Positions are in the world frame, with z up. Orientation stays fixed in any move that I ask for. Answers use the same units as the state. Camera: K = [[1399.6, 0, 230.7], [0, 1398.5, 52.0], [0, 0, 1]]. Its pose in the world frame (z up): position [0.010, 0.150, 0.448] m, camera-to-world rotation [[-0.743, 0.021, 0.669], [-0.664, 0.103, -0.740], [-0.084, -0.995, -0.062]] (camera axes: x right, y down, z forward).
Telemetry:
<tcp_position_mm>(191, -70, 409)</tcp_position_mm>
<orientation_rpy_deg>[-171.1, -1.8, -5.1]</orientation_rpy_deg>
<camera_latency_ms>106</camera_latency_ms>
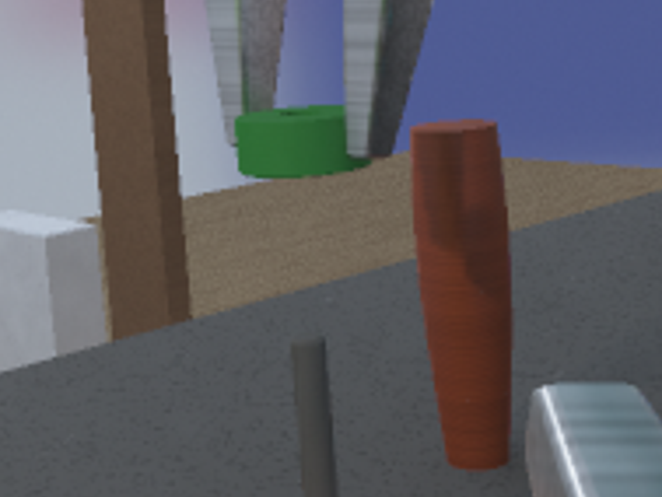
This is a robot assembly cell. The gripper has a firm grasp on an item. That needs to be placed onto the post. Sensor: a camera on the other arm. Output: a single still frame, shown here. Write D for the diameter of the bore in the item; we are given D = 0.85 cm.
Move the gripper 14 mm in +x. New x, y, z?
(205, -70, 409)
